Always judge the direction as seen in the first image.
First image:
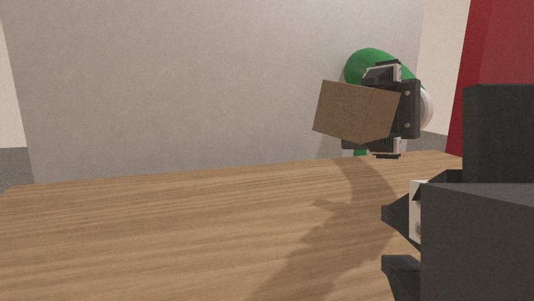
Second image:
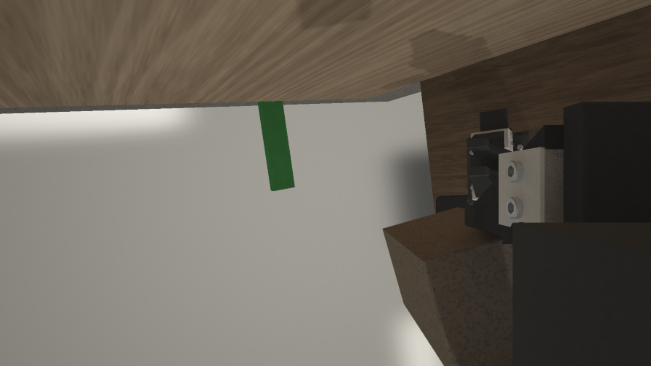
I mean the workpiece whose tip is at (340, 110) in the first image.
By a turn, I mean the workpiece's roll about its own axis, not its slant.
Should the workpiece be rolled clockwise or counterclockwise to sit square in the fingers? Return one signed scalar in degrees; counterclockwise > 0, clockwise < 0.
16
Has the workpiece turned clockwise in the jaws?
Yes
